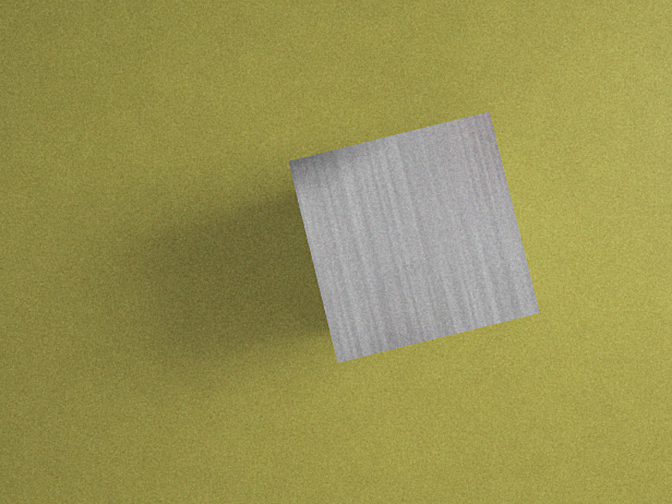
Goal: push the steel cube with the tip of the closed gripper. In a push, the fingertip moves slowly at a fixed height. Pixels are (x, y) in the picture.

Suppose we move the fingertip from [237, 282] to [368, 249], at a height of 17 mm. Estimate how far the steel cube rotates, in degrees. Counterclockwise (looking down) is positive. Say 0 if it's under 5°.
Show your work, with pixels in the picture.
In the picture, it goes mostly right.
The center of mass is at [414, 236].
The push's line passes through the center of mass.
Pushing right, through the center of mass, slides it with almost no turn.
Answer: 0
